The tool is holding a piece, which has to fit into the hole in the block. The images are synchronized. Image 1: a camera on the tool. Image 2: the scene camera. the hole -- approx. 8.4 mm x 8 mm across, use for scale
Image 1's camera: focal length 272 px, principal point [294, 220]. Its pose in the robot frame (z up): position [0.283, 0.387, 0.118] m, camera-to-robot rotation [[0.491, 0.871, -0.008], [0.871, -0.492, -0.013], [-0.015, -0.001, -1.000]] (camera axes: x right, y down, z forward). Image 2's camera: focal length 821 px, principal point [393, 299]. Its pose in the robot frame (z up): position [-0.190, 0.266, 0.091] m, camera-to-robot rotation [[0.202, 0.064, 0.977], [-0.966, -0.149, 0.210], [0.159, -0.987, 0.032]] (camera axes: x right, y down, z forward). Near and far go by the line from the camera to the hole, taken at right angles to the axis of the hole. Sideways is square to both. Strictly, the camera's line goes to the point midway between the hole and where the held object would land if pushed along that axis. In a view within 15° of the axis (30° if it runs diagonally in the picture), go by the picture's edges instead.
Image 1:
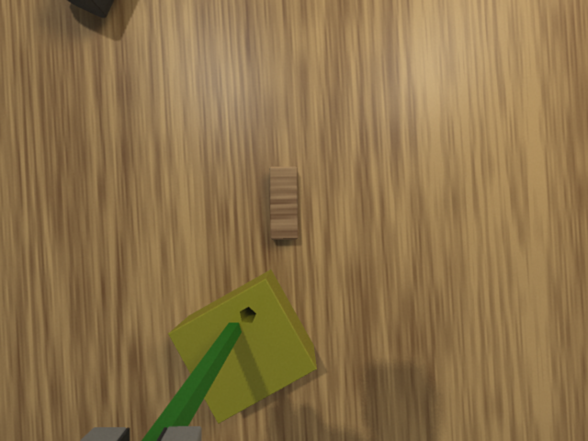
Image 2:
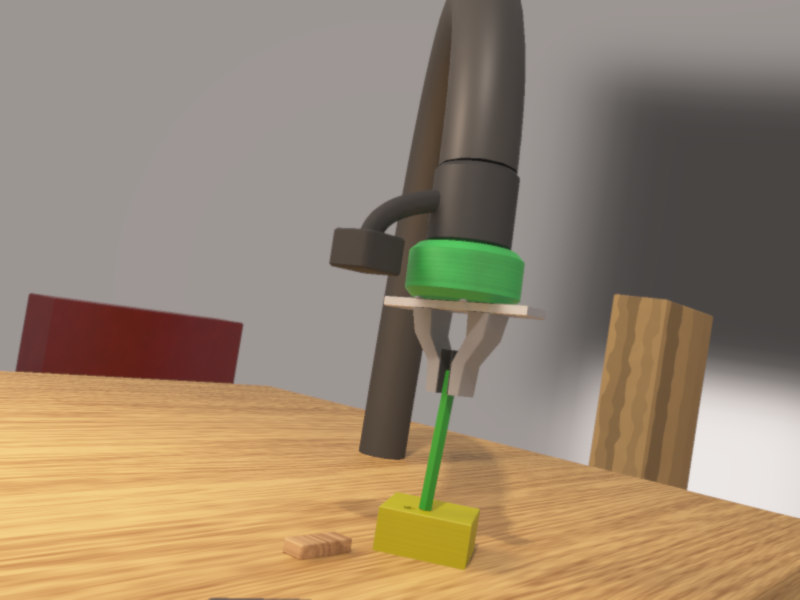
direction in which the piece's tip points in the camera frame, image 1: [0.05, -0.02, 1.00]
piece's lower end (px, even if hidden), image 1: [234, 328]
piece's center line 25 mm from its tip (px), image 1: [217, 354]
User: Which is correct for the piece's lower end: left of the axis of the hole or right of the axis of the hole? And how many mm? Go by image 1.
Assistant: 2.6 mm left
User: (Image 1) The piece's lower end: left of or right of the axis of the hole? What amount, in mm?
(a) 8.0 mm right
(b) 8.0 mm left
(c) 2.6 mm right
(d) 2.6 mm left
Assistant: d
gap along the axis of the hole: 0.3 mm
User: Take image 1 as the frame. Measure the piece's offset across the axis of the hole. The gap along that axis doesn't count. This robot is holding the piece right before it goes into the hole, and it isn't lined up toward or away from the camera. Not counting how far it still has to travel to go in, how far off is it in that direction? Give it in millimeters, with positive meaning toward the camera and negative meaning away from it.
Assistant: -9.1 mm
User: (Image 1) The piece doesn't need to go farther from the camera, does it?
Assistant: No, it doesn't.
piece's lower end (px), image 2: [424, 509]
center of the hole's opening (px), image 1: [247, 315]
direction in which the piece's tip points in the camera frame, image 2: [-0.20, 0.98, -0.02]
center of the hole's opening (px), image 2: [409, 507]
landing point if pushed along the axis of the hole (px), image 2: [424, 510]
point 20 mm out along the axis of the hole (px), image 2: [414, 475]
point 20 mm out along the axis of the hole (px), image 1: [238, 331]
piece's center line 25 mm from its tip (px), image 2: [432, 469]
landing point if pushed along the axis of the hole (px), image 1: [234, 328]
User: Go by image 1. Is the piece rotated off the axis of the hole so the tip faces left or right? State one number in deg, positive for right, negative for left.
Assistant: 1
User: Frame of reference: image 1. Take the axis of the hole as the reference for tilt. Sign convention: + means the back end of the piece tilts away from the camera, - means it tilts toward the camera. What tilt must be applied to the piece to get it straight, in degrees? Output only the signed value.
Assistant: -2
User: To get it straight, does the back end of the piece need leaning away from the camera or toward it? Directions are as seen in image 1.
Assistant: Toward the camera
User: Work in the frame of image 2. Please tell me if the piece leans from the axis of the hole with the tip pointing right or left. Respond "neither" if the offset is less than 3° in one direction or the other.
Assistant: neither
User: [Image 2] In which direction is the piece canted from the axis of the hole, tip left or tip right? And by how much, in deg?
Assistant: 2° left
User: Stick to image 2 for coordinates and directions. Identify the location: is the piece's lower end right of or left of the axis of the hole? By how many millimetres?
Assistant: 9.4 mm right
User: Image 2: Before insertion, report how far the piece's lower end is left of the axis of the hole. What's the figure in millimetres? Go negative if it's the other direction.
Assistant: -9.4
